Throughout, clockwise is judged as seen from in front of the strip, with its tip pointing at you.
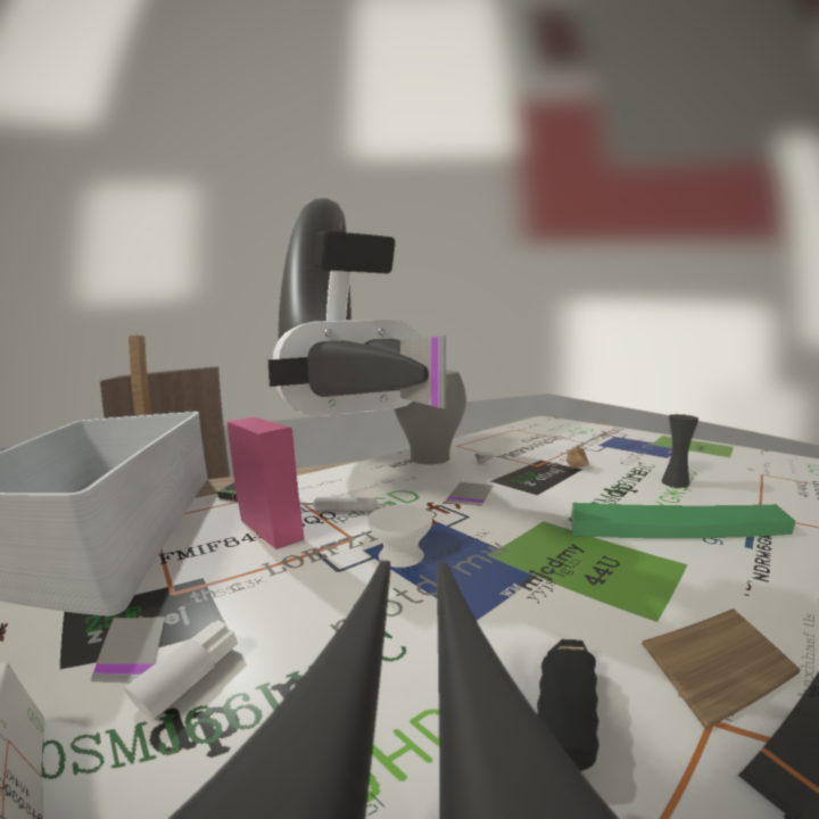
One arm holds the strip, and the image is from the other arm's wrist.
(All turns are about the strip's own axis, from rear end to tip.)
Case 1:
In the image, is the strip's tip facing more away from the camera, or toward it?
toward
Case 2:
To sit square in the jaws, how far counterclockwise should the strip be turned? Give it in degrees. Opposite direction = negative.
2
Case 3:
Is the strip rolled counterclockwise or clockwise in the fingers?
clockwise
